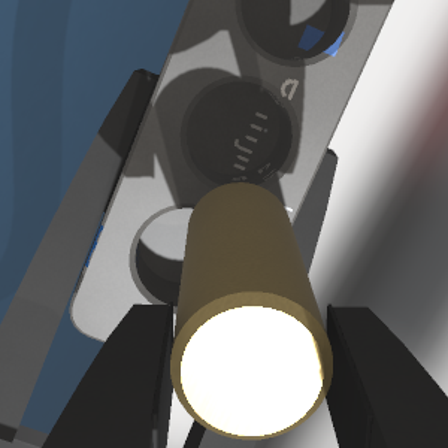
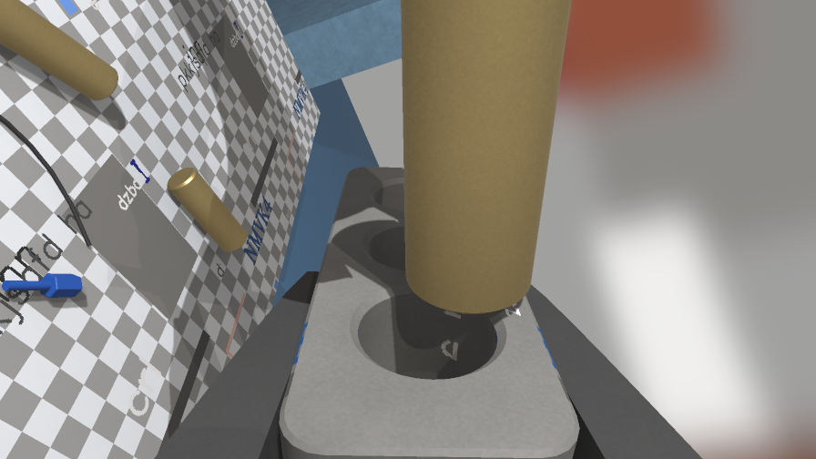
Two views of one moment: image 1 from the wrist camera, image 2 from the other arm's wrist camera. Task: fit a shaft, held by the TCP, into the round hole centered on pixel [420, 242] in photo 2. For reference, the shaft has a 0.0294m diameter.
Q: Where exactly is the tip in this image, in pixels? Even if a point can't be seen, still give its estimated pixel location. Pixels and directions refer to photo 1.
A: (239, 231)

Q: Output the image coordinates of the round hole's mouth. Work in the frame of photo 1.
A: (240, 136)

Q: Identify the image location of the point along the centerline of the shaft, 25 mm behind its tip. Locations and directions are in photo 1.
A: (241, 258)

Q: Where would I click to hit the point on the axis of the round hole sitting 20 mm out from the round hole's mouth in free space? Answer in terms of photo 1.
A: (247, 145)

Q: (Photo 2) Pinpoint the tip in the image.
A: (467, 280)

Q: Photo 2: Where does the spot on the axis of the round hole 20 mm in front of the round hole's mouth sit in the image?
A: (423, 176)

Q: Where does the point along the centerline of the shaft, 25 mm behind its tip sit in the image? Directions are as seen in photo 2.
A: (472, 185)

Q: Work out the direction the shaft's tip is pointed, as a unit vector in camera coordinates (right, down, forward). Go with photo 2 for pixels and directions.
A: [0.02, 0.86, 0.51]

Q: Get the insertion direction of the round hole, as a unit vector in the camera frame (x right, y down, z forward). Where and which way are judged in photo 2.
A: [-0.02, 0.90, 0.44]

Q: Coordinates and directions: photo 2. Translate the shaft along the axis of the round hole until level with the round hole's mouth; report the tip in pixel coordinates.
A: (466, 289)

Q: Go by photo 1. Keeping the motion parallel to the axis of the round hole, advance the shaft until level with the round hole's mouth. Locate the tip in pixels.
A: (238, 229)

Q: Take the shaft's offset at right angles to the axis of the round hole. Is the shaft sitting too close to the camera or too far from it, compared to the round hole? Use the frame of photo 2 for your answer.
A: Too close

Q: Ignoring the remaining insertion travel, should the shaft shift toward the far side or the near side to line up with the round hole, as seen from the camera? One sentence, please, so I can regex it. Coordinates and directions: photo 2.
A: It should shift toward the far side.

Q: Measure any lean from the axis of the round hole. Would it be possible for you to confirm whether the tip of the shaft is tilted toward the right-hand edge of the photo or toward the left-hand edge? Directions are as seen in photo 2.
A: It is tilted toward the right-hand edge.

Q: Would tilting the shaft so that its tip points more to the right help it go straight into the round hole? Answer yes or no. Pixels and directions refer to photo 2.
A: no

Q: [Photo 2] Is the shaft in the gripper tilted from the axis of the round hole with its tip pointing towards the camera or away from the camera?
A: away
